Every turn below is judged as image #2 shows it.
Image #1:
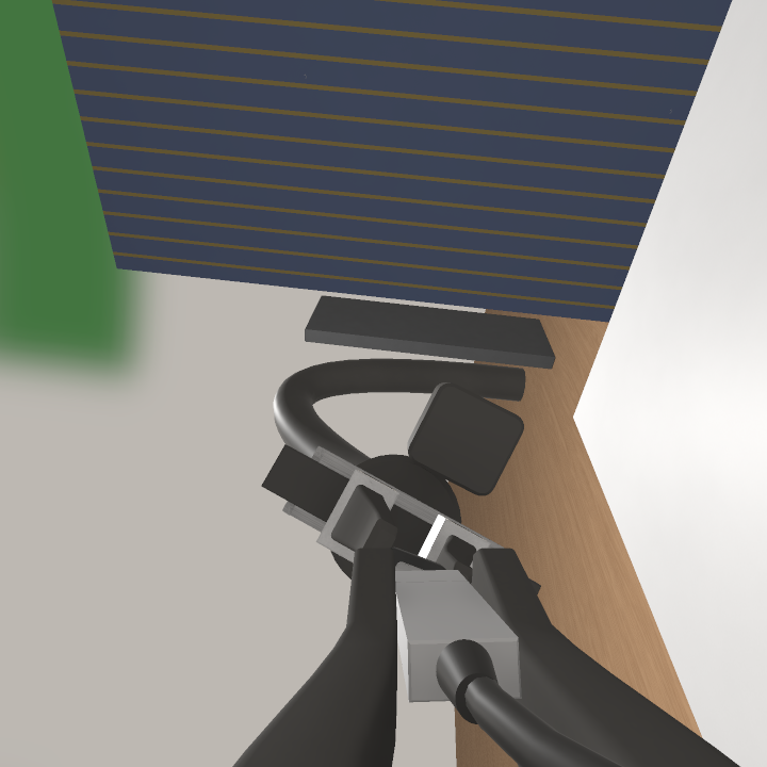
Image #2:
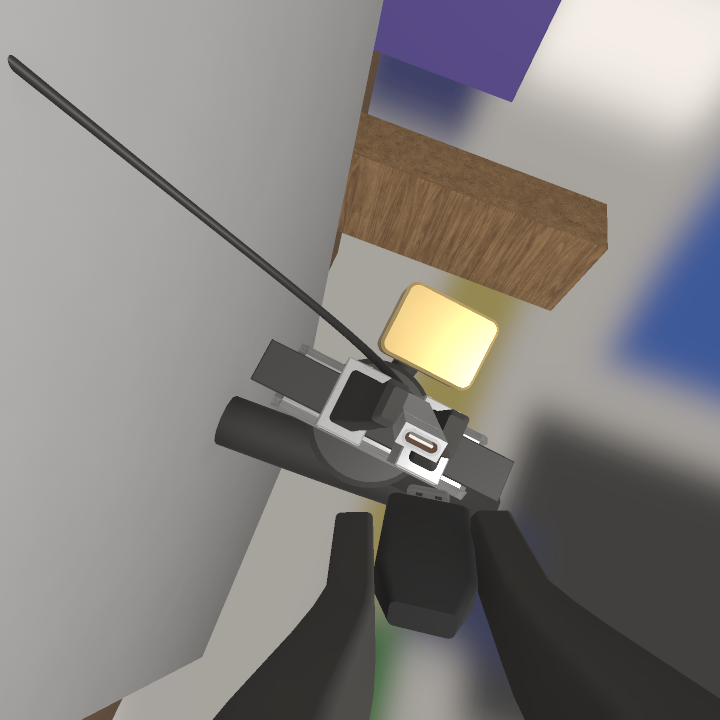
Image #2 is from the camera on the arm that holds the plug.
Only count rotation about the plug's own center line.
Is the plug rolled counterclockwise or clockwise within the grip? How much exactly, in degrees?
Clockwise, 8°
